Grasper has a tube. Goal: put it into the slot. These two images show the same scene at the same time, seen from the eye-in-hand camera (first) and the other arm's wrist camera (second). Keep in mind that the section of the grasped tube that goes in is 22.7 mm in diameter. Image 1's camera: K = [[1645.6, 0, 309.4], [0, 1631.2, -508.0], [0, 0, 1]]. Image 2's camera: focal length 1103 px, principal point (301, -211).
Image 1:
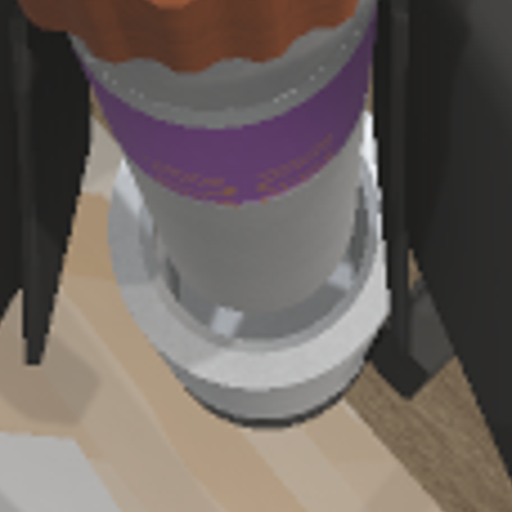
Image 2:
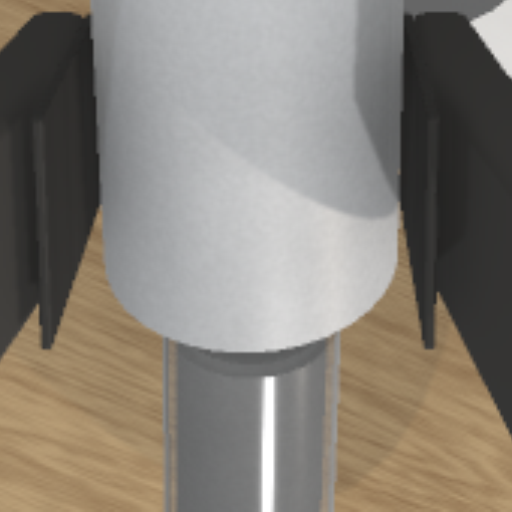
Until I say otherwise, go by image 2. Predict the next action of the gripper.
It's lined up and straight, so slide it straight in.
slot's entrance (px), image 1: (259, 218)
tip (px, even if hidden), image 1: (257, 206)
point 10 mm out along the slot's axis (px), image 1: (258, 204)
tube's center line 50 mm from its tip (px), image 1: (240, 100)
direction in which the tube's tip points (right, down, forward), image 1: [0.00, 0.56, 0.83]
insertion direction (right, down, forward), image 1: [-0.01, 0.54, 0.84]
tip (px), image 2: (252, 304)
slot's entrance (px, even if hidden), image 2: (252, 244)
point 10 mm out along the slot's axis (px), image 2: (252, 311)
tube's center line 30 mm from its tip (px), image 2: (249, 495)
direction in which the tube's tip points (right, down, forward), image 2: [0.02, -0.97, -0.25]
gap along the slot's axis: 9 mm
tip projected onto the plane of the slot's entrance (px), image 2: (251, 243)
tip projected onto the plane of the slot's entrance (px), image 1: (258, 219)
